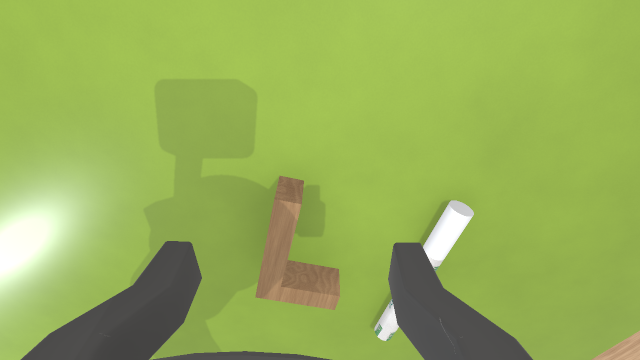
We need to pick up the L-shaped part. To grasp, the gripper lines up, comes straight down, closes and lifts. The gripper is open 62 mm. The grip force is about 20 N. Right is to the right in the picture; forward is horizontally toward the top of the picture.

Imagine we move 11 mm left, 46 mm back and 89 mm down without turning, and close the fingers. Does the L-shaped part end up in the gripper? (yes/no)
yes

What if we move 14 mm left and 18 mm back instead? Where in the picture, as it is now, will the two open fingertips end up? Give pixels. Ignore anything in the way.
[168, 298] and [343, 299]

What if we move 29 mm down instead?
[221, 207] and [378, 208]

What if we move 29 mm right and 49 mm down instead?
[299, 180] and [438, 180]

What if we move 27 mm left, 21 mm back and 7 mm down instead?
[144, 286] and [308, 288]
